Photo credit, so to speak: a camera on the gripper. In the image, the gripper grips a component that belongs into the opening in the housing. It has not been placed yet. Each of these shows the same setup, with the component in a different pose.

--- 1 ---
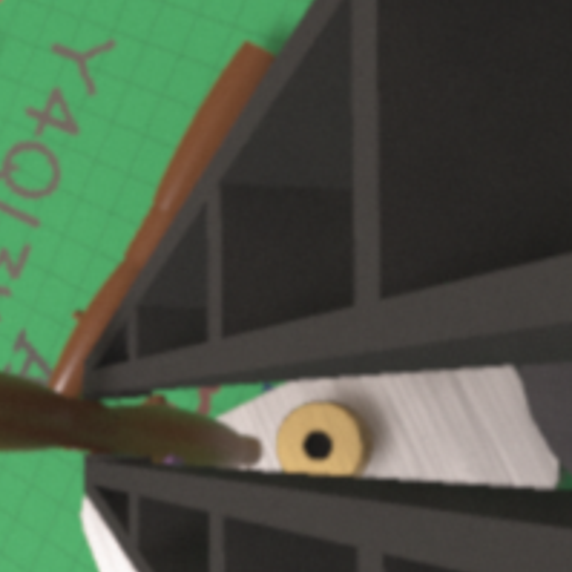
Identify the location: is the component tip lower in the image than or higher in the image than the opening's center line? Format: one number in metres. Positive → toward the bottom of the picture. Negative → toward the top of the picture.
0.0005
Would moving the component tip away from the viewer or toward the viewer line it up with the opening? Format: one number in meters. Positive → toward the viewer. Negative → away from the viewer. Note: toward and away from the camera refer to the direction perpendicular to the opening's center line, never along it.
0.0022
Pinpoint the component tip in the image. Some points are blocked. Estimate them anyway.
[249, 451]
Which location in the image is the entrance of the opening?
[317, 445]

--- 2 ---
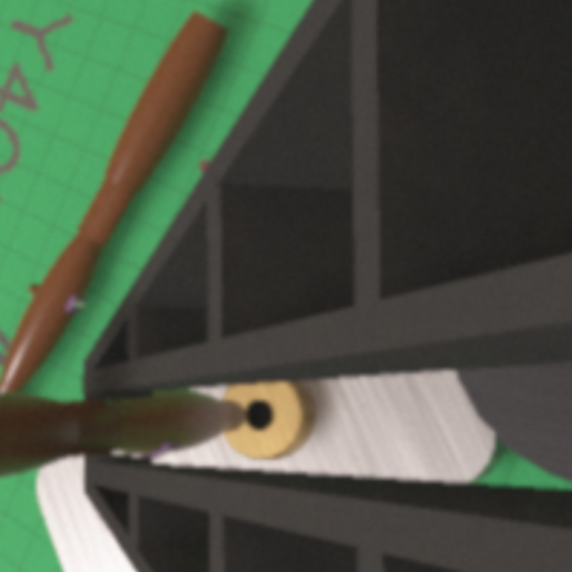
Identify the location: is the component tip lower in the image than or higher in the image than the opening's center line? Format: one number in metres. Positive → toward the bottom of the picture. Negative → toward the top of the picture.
0.0002
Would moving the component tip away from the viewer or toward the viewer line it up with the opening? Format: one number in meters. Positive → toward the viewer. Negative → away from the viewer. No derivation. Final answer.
-0.0032
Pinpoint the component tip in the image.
[230, 415]
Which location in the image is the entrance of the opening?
[259, 415]

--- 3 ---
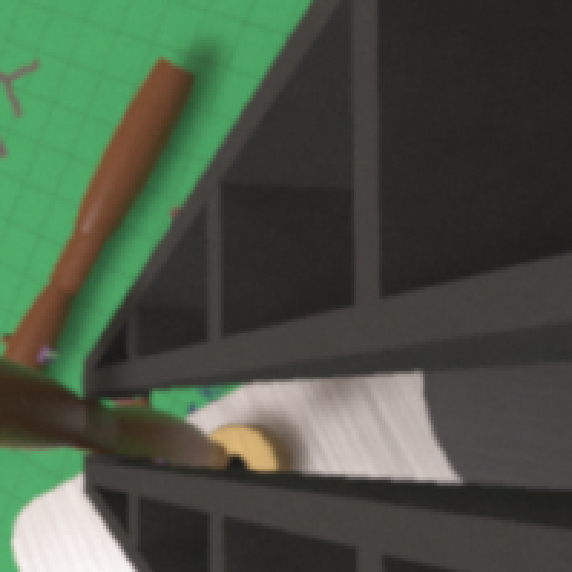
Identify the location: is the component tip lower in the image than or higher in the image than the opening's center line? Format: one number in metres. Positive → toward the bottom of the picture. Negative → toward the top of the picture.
-0.0023
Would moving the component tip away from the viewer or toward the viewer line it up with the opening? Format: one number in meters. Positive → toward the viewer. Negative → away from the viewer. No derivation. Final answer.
-0.0022
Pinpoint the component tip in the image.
[213, 456]
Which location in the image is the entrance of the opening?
[234, 469]

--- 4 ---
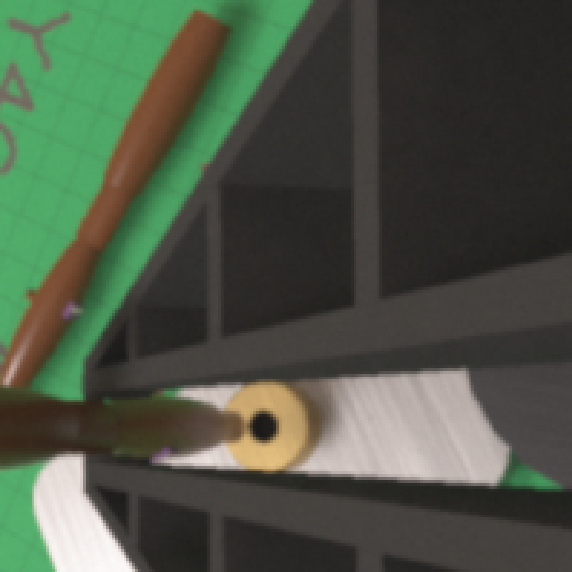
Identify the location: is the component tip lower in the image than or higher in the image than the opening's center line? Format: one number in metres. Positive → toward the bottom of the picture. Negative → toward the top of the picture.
0.0000
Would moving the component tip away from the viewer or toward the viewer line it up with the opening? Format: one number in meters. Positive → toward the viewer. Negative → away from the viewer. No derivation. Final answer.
0.0000
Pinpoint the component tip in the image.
[231, 426]
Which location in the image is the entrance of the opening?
[263, 426]

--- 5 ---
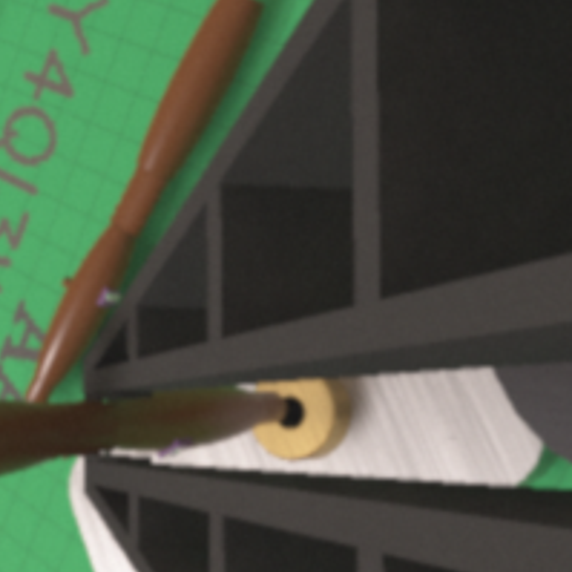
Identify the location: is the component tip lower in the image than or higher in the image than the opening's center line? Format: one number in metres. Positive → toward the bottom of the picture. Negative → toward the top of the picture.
-0.0009
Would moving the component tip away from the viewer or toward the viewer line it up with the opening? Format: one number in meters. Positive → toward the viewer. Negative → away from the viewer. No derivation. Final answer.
-0.0022
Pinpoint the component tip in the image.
[272, 406]
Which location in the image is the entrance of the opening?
[290, 412]

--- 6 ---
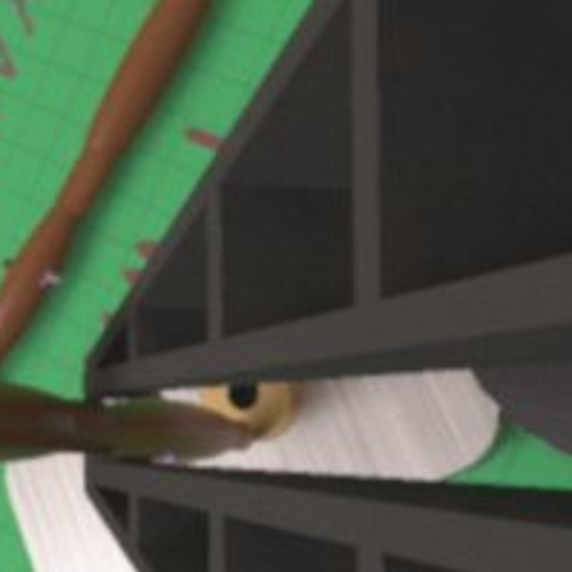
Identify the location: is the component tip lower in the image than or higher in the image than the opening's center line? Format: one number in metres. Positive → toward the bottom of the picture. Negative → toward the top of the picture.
0.0066
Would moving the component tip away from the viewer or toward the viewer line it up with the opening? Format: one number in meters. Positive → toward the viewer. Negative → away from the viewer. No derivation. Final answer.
-0.0011
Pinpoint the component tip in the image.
[240, 435]
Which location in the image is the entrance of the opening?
[243, 393]

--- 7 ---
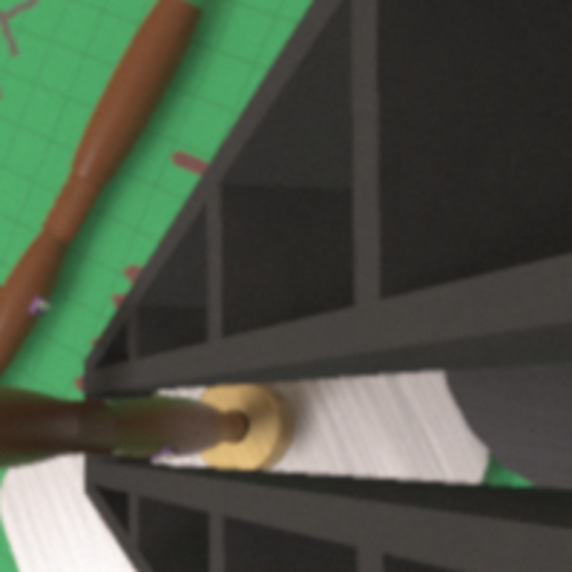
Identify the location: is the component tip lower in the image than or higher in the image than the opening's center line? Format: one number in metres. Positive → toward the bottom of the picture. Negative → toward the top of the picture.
0.0000
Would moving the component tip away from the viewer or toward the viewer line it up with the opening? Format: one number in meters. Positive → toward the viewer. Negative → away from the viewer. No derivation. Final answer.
-0.0001
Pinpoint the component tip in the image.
[231, 426]
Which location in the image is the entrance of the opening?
[233, 426]

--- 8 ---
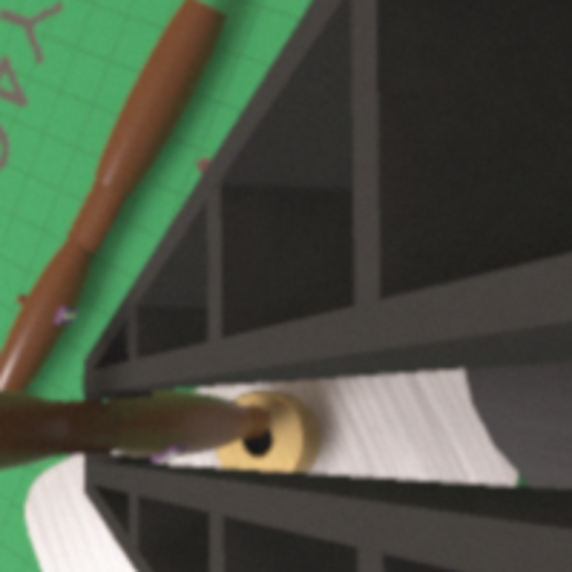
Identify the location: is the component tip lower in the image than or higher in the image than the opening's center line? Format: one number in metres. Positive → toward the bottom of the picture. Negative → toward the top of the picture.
-0.0030
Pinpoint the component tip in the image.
[255, 420]
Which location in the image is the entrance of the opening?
[257, 440]
